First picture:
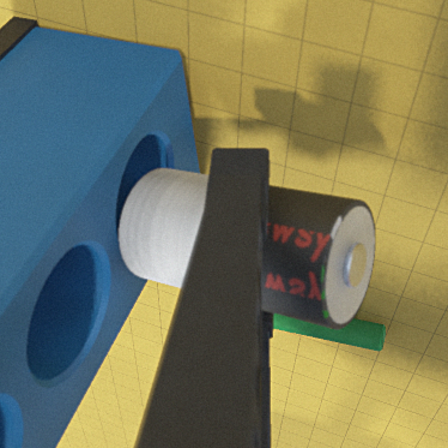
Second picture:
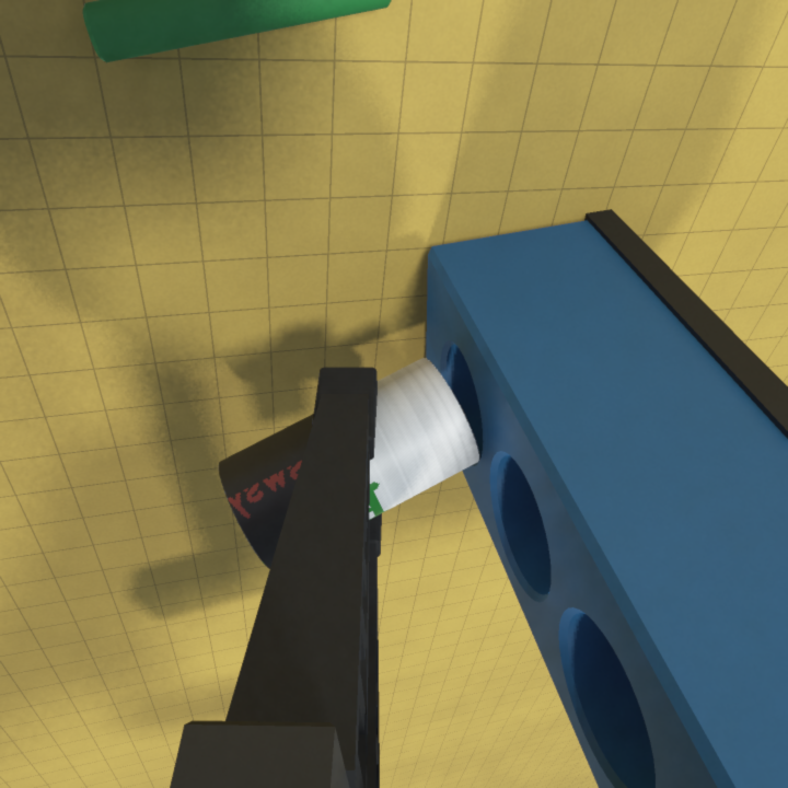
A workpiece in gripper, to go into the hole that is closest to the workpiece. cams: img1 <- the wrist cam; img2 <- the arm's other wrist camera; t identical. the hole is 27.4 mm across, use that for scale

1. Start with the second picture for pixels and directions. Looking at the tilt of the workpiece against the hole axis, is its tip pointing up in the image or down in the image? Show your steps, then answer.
Tip at (450, 409)
50 mm back along its center line: (246, 515)
If it were straight, that would be at (223, 457)
The difference has a component of 63.1 px down in the image
At about 4.74 px/mm, that's 63.1 / 4.74 = 13.3 mm
Its rear end leans asin(13.3 / 50) = 15° that way, so its tip points up in the image
Answer: Up

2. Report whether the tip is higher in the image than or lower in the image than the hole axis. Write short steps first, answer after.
Tip at (450, 409), hole at (460, 403)
Gap along the axis ≈ 4.1 mm
Pushed straight in, it lands at (468, 405)
Its miss has a component of 3.8 px down in the image
Scale that way ≈ 4.39 px/mm
Offset = 3.8 / 4.39 = 0.9 mm
Answer: Lower

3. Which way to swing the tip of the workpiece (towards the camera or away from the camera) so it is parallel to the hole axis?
Away

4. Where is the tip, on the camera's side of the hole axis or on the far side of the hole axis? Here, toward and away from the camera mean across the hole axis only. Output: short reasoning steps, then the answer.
The second picture: tip at (450, 409), hole at (460, 403)
The first picture: tip at (157, 222), hole at (147, 192)
Let g be the gap along the axis, d the offset away from the second picture's camera, and s the offset downward in the second picture
s ≈ 0.9 mm
In the second picture it looks 2.3 mm out along the axis: 0.97 g + 0.26 d = 2.3
In the first picture it looks 6.5 mm across the axis (down is positive): -0.99 d + 0.16 s = 6.5
Solving: g = 4.1 mm, d = -6.4 mm
Answer: Camera's side
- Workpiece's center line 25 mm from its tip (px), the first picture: (246, 241)
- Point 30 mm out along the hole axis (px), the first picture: (267, 218)
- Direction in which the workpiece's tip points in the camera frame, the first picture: [-0.87, -0.13, 0.48]
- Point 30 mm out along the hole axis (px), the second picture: (333, 429)
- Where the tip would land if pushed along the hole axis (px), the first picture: (141, 219)
